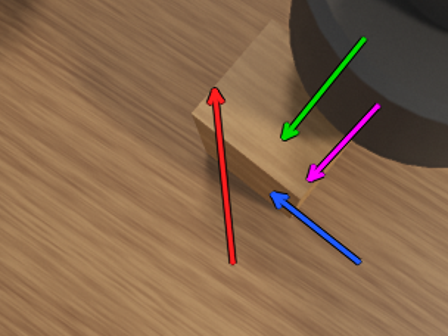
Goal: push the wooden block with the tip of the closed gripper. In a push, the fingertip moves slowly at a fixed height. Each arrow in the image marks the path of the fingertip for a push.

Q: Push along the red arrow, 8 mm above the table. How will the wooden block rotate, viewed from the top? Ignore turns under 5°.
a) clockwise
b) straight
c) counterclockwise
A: a
